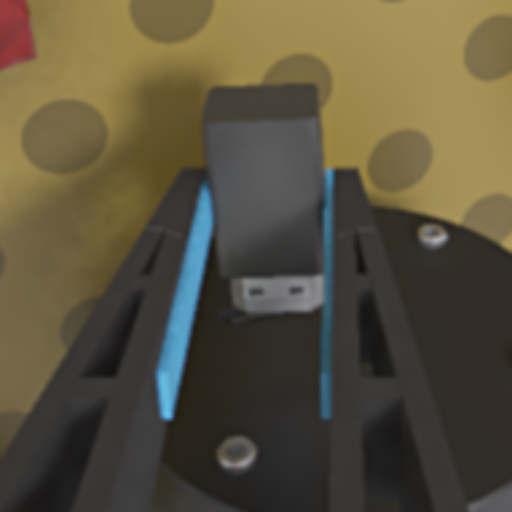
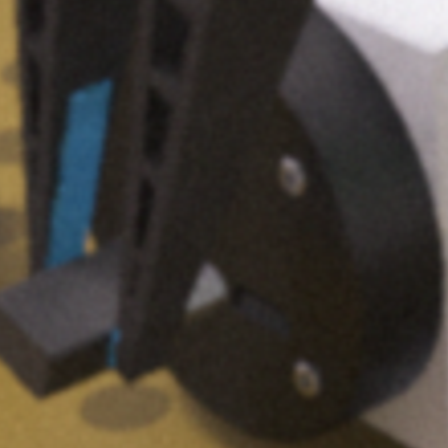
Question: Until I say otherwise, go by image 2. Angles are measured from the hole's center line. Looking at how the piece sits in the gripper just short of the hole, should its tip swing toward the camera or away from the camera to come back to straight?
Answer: Its tip should swing 3° toward the camera.
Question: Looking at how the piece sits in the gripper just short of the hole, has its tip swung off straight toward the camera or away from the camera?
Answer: Its tip has swung 3° away from the camera.
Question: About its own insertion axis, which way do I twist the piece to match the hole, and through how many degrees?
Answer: Counterclockwise, through 21 degrees.
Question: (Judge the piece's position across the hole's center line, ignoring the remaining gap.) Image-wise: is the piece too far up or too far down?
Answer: Too far up
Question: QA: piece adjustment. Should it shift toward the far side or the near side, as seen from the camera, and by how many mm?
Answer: Far side, 7.8 mm
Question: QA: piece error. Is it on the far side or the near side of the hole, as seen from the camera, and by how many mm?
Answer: Near side, 7.8 mm
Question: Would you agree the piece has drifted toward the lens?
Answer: Yes
